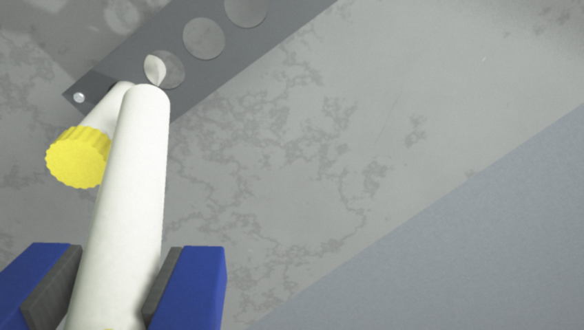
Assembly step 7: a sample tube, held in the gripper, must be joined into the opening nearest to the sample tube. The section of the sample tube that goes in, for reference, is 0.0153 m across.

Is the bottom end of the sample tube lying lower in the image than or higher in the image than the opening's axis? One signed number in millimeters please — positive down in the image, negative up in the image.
-2.1
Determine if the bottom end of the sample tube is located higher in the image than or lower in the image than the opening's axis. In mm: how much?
higher, 2.1 mm
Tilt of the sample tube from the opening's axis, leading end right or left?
left
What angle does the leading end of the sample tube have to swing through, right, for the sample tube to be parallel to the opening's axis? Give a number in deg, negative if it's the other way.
9
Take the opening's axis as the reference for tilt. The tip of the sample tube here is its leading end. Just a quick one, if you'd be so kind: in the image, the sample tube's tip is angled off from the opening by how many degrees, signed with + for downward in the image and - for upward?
-7°
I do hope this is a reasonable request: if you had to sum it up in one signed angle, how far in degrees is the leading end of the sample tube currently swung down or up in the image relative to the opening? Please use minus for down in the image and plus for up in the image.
+7°
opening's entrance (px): (163, 71)
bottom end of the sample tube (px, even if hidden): (146, 103)
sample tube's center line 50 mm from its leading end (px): (130, 203)
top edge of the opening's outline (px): (160, 50)
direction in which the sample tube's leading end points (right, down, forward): [-0.20, -0.61, 0.77]
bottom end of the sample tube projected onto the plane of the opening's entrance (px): (171, 66)
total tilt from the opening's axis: 11°
